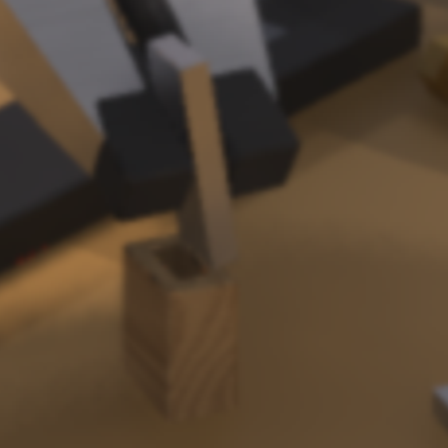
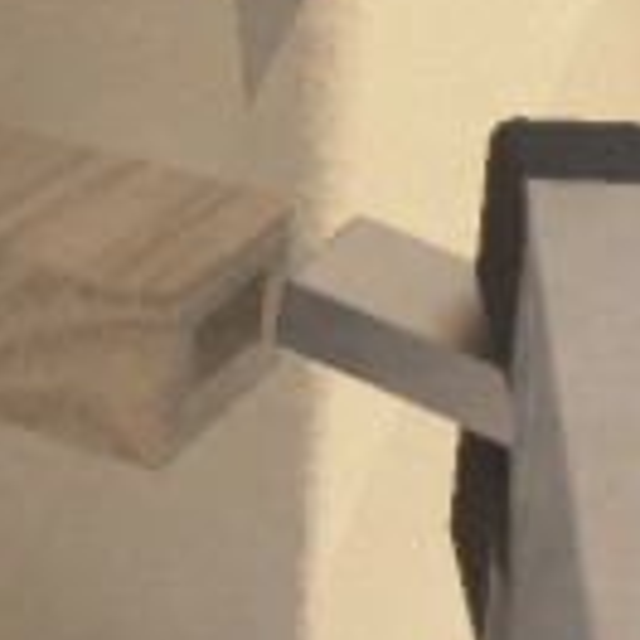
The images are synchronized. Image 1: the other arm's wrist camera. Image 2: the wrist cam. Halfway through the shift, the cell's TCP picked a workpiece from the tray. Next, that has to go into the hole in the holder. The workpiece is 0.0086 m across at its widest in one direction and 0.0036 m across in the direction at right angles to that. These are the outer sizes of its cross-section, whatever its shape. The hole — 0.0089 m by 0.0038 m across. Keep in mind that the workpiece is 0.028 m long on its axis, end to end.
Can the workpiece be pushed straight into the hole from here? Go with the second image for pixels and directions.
Not yet. Swing the workpiece's tail end 8° up in the image and 4° closer to the camera, pivoting on its leading end. Roll it 3° clockwise, as seen from its tail end. Shift the workpiece 3.7 mm down in the image and 2.0 mm closer to the camera. Then guide it straight in.

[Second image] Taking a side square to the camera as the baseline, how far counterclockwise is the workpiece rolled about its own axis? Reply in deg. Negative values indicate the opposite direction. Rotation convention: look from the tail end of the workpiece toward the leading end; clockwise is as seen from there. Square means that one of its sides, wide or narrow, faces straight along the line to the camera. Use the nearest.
30

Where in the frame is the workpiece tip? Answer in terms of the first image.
(209, 250)

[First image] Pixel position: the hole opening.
(179, 260)

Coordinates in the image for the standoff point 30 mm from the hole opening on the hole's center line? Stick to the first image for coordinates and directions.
(177, 33)

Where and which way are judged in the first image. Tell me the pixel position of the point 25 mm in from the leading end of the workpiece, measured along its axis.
(179, 69)

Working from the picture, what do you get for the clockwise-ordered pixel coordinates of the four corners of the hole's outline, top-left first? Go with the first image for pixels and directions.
(149, 248), (177, 242), (208, 273), (180, 279)

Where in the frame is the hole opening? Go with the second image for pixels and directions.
(232, 332)

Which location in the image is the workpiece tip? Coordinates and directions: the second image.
(312, 274)

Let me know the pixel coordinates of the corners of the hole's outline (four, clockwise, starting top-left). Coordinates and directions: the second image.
(197, 328), (272, 265), (265, 336), (190, 402)

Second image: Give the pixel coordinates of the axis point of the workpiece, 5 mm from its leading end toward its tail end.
(406, 314)

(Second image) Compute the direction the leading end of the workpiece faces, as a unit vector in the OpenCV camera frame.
[-0.86, -0.34, 0.38]

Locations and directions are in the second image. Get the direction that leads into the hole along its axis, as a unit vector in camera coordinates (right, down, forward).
[-0.88, -0.19, 0.43]

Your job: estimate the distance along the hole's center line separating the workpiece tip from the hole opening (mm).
2.5 mm

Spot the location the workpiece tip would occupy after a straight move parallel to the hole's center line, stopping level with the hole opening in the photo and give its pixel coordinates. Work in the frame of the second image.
(265, 262)

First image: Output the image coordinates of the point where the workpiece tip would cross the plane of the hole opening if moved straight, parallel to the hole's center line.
(209, 269)
